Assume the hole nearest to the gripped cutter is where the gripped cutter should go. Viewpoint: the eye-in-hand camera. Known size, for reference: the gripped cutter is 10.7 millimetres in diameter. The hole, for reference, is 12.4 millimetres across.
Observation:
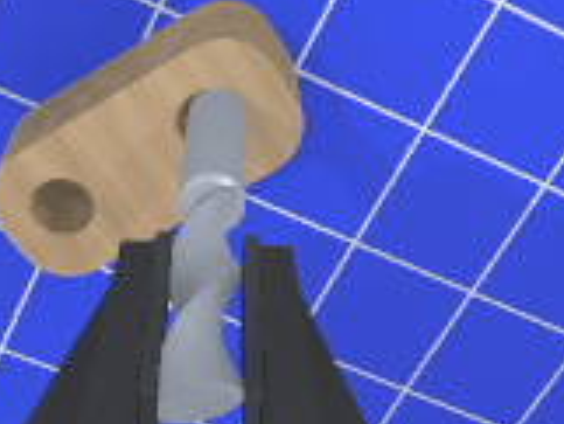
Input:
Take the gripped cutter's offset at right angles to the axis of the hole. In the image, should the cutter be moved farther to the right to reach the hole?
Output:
No
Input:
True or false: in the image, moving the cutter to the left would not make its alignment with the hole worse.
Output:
True
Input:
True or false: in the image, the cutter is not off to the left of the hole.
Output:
True
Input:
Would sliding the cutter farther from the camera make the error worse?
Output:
No
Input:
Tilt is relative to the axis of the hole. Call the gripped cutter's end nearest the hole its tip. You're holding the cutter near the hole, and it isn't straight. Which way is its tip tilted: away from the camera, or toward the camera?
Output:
away
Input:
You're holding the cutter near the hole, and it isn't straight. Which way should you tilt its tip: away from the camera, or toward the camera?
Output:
toward
